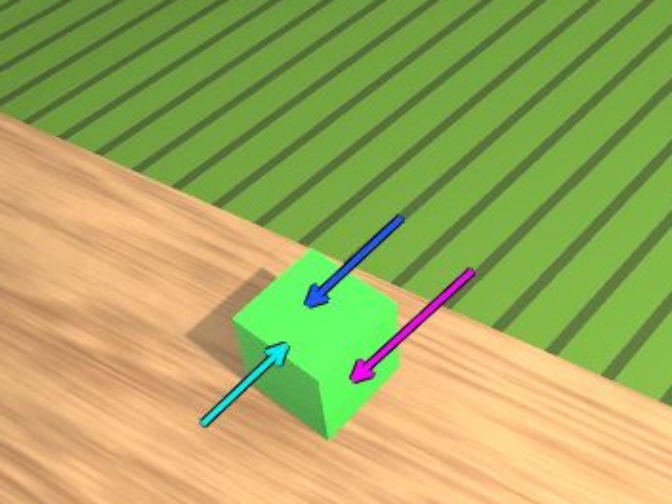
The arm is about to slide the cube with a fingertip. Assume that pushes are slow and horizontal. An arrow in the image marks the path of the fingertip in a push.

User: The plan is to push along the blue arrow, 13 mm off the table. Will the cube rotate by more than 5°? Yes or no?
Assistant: Yes
